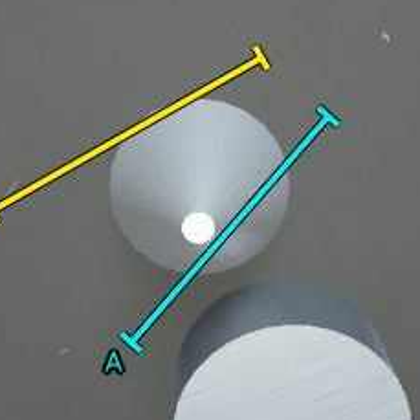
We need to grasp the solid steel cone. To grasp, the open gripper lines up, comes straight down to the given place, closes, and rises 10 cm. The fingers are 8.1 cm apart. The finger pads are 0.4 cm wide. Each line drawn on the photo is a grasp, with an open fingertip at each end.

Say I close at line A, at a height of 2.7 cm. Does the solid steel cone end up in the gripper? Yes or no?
No
